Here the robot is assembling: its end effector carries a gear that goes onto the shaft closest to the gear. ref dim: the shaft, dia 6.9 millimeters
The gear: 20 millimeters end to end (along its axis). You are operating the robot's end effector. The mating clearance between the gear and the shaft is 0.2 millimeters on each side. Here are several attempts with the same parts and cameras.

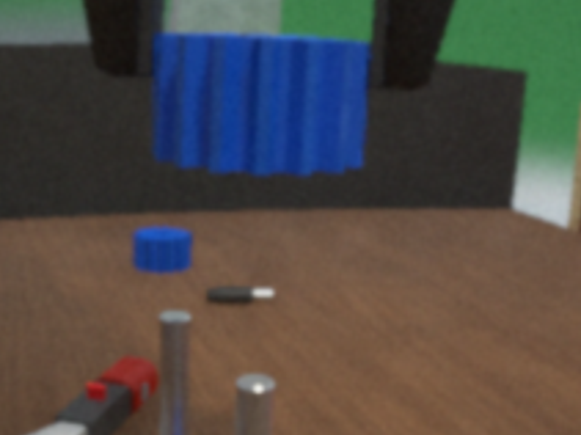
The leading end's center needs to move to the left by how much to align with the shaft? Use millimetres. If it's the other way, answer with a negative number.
-1
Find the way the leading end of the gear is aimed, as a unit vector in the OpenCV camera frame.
[-0.06, 0.92, 0.38]
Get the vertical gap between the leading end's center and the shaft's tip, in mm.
39 mm

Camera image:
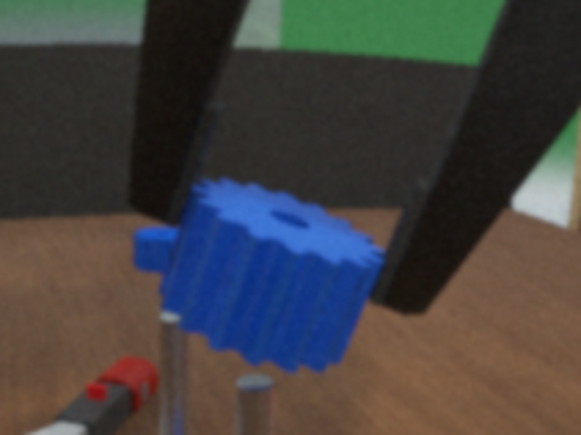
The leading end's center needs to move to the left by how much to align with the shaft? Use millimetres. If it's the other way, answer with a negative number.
-1
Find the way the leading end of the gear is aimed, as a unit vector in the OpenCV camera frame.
[-0.36, 0.86, 0.37]
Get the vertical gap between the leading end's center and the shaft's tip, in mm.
10 mm

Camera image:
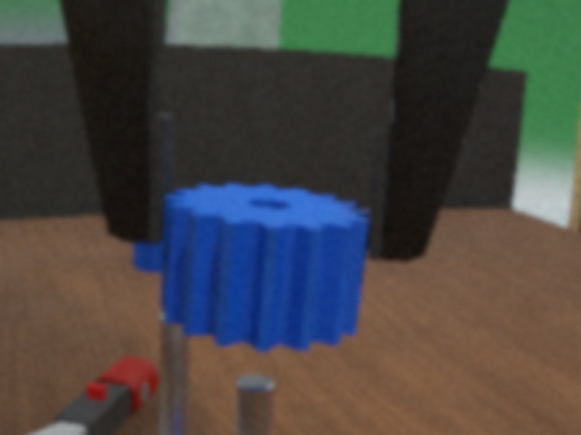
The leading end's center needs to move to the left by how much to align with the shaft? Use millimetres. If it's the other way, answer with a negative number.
0
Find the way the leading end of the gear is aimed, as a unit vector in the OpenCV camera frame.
[-0.10, 0.93, 0.35]
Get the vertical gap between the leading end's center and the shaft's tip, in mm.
12 mm

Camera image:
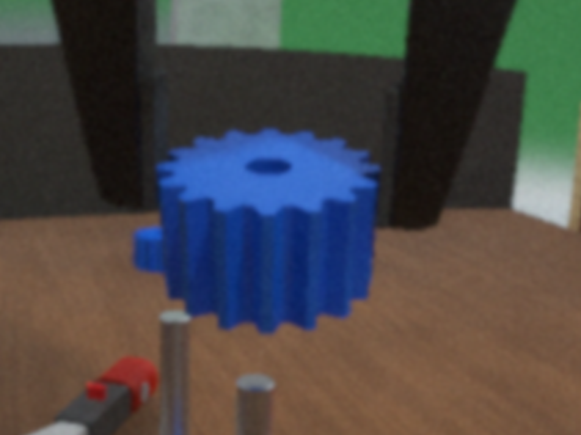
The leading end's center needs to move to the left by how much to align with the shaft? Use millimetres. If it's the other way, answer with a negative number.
+1
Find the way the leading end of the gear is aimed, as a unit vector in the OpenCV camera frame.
[-0.04, 0.82, 0.57]
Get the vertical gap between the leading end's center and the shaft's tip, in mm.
20 mm

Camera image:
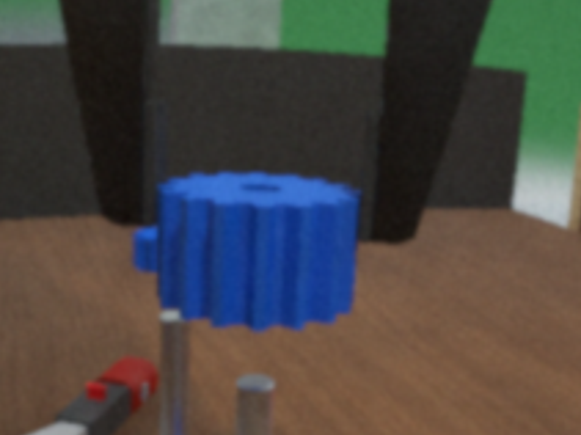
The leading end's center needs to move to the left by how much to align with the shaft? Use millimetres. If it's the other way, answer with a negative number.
-1
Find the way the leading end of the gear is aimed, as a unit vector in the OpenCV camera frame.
[-0.06, 0.94, 0.34]
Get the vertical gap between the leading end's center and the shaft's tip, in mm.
14 mm

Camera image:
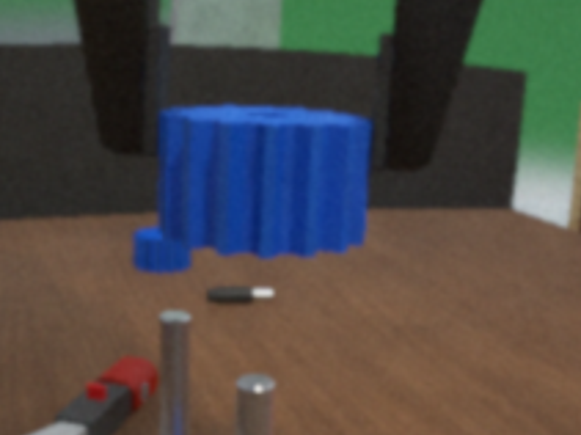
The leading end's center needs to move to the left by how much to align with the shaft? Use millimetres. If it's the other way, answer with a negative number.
0
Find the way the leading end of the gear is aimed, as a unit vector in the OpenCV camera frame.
[-0.06, 0.93, 0.35]
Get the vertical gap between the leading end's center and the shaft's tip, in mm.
27 mm

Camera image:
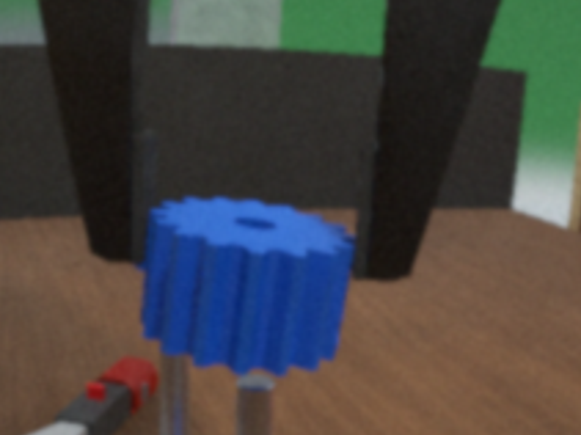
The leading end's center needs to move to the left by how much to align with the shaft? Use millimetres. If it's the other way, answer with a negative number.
-3
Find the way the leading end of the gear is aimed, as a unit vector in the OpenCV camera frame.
[-0.16, 0.92, 0.36]
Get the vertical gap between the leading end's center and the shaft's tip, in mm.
9 mm

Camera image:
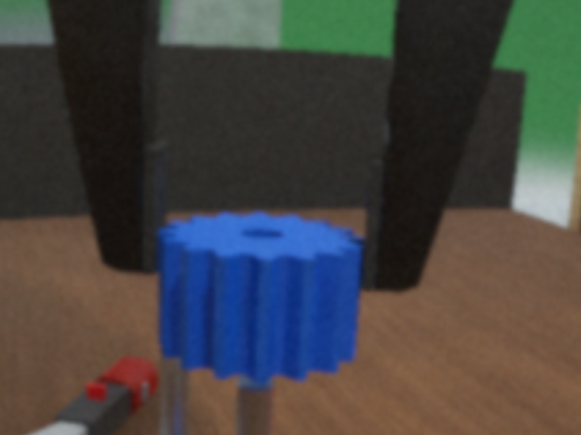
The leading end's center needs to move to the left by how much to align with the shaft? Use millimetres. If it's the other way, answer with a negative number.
0
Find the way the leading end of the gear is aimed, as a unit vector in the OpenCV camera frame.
[-0.06, 0.94, 0.34]
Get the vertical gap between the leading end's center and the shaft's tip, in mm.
7 mm
